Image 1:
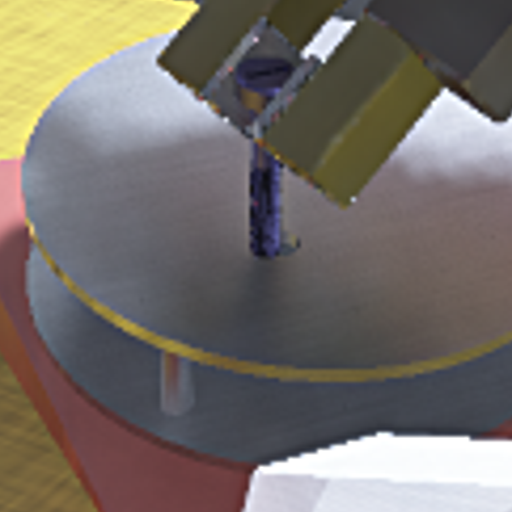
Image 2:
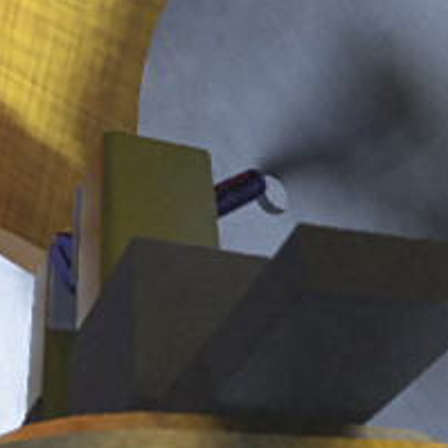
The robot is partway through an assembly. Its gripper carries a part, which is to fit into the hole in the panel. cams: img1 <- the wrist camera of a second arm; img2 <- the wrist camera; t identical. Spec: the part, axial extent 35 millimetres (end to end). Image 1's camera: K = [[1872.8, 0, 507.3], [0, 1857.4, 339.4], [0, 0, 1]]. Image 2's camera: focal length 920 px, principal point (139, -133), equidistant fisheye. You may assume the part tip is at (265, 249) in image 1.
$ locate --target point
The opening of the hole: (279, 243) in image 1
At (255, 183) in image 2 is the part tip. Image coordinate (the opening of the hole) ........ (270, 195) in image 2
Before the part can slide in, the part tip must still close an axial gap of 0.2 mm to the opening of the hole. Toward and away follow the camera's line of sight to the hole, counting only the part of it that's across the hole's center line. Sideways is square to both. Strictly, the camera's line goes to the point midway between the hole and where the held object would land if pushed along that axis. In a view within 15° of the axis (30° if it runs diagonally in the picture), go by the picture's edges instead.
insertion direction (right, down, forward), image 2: [0.72, -0.11, 0.68]
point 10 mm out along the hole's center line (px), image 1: (282, 194)
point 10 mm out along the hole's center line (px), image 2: (226, 220)
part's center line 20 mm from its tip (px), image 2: (158, 228)
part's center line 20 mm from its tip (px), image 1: (266, 152)
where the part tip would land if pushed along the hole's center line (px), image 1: (265, 250)

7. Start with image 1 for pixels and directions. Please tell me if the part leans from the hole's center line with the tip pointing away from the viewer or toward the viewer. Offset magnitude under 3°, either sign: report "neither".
neither

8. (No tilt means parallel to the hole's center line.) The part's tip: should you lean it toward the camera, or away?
toward

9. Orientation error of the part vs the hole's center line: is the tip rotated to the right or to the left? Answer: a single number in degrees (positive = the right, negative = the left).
2
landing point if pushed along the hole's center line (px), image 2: (256, 182)

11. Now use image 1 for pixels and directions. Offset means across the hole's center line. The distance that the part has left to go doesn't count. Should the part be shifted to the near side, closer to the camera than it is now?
No
